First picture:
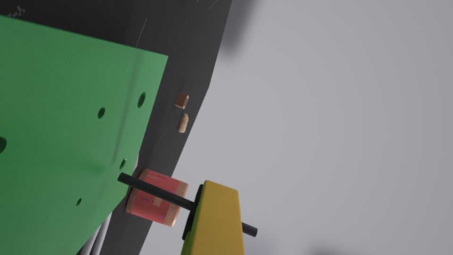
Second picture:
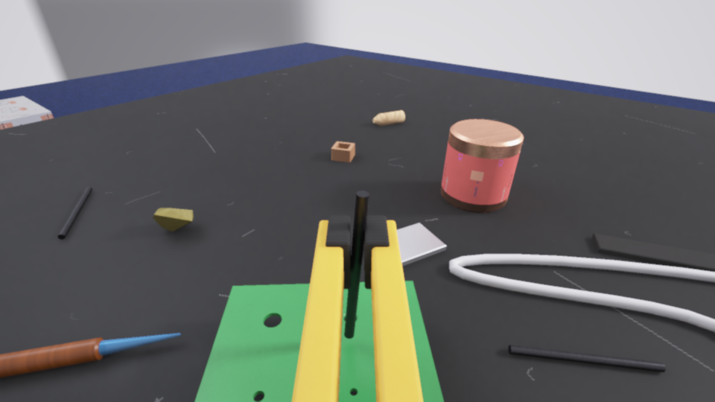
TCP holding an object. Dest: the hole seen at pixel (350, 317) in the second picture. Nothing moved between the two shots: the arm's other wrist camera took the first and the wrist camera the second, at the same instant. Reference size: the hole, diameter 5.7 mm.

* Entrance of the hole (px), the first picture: (122, 164)
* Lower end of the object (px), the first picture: (119, 176)
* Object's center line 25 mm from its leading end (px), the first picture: (173, 198)
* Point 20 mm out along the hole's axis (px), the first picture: (162, 178)
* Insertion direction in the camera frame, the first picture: [-0.93, -0.35, -0.07]
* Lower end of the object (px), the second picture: (349, 334)
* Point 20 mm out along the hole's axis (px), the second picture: (350, 283)
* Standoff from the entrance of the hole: 4.1 mm
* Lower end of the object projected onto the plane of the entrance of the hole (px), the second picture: (349, 341)
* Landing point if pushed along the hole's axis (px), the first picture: (110, 173)

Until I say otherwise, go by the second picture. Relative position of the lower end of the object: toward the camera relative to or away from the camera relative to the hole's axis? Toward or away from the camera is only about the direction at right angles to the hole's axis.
Toward

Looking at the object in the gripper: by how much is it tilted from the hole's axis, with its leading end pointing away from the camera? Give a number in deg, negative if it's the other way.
0

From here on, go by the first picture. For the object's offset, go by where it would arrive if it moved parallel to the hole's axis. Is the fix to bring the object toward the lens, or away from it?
Away from the lens, 10.9 mm.

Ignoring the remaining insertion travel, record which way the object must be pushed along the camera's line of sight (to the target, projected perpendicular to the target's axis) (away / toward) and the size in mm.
Away, 10.9 mm

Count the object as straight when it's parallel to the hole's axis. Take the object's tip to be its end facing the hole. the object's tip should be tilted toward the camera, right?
no

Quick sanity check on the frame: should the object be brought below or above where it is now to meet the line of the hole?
Above

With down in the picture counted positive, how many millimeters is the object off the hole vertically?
5.5 mm
